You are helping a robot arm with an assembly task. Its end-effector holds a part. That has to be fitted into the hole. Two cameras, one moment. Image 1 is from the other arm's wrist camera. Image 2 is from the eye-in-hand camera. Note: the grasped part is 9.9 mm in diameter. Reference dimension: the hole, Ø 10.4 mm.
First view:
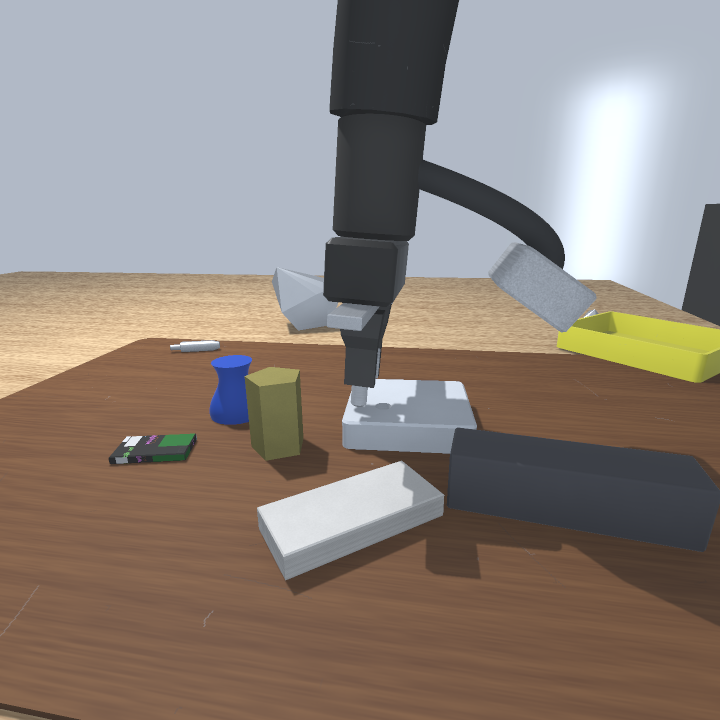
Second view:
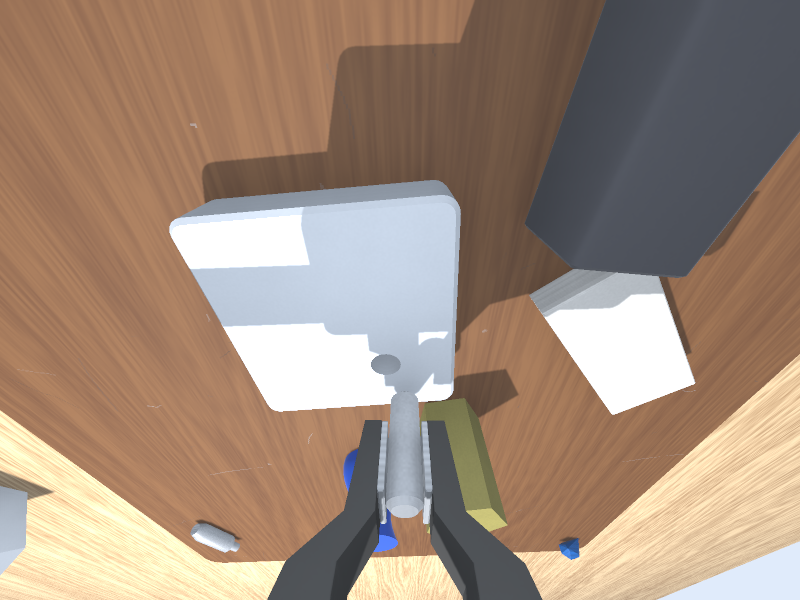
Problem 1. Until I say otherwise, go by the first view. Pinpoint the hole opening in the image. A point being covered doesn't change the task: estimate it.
(383, 406)

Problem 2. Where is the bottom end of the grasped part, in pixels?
(358, 404)

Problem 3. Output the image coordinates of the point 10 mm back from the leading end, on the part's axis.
(359, 389)

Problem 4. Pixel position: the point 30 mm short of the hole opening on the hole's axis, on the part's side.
(383, 360)

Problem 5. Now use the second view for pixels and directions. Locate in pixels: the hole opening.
(385, 364)

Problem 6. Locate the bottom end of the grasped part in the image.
(404, 397)

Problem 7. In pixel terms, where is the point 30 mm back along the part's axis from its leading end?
(404, 486)

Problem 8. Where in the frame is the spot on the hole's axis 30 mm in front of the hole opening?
(383, 453)

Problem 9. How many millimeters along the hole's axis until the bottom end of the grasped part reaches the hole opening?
2.8 mm

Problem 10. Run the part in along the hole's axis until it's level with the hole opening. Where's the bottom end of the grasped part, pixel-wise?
(404, 391)

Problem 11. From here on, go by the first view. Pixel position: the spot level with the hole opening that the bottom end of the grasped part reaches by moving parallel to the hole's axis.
(358, 408)

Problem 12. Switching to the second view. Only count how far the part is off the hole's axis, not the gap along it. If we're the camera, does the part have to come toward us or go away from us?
toward us

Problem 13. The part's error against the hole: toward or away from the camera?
Away

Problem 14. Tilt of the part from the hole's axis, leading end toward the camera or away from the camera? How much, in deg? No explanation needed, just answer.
away, 4.3 degrees

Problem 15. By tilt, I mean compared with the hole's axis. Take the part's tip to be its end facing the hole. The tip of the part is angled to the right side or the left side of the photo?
It is angled to the right side.

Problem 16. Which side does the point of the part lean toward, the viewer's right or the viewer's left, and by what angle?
The viewer's right, 1.9°

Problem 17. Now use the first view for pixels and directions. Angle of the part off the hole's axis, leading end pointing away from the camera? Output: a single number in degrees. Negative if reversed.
-1.2
